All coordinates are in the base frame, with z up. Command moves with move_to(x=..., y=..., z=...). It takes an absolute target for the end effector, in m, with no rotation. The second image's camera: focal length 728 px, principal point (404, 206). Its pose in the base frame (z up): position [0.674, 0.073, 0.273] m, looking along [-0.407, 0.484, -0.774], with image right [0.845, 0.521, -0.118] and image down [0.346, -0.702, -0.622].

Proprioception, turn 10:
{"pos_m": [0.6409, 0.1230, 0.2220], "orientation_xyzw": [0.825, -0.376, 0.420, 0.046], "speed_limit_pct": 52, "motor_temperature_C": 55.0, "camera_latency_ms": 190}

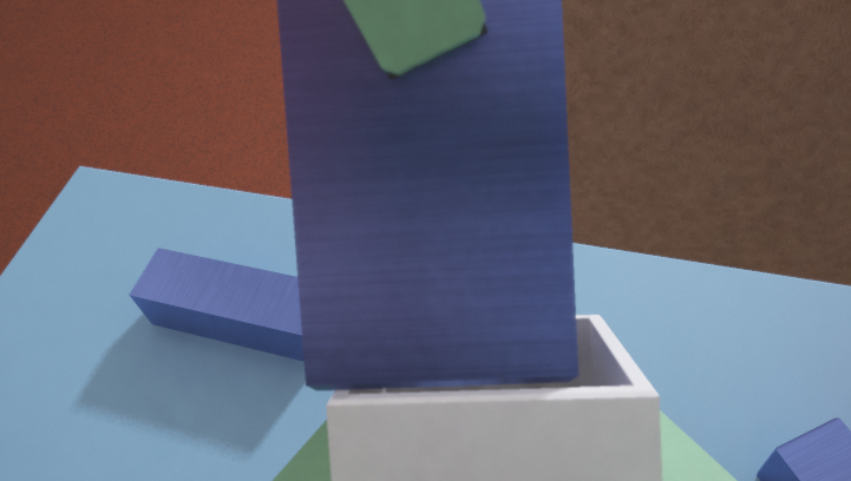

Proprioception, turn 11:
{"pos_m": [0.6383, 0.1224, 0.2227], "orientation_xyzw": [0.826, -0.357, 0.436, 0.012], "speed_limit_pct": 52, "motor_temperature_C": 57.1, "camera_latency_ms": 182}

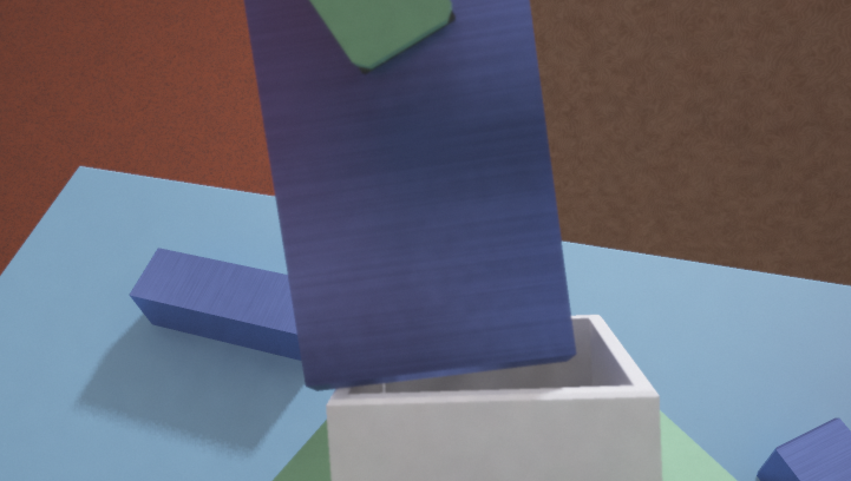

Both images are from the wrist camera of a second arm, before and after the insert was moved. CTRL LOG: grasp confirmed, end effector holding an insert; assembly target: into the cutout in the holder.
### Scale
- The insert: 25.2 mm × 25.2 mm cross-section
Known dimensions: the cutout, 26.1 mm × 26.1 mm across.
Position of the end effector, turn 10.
[0.6409, 0.1230, 0.2220]
